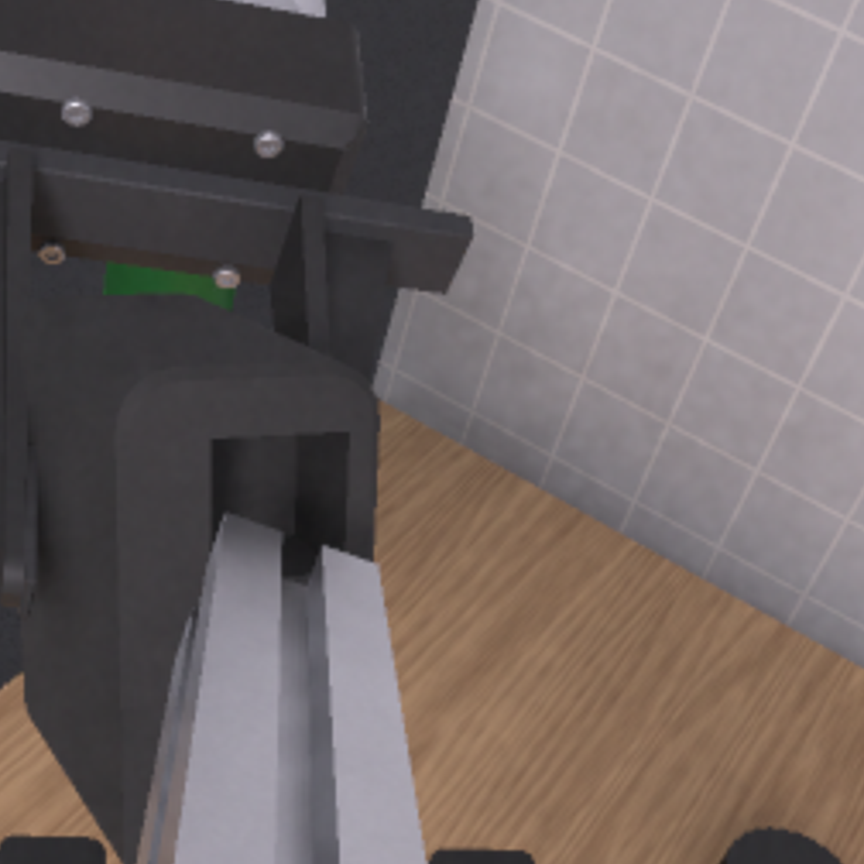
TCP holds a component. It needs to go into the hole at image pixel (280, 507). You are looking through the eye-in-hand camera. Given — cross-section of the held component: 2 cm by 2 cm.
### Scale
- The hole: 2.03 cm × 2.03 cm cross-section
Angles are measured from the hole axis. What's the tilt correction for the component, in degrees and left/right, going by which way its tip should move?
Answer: 21° left

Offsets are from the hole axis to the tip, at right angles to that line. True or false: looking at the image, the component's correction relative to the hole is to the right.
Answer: True

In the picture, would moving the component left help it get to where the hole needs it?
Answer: No

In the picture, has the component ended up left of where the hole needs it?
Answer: Yes

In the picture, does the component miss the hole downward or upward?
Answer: It misses downward in the picture.

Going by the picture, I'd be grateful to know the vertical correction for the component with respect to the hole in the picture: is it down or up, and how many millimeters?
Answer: Up, 5.4 mm

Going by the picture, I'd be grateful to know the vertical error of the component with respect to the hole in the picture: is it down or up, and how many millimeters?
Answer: Down, 5.4 mm

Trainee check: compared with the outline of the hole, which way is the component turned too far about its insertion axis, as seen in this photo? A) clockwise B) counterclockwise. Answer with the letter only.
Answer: A

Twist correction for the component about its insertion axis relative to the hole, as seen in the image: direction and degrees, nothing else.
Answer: counterclockwise 18°

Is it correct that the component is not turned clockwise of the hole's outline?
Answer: No
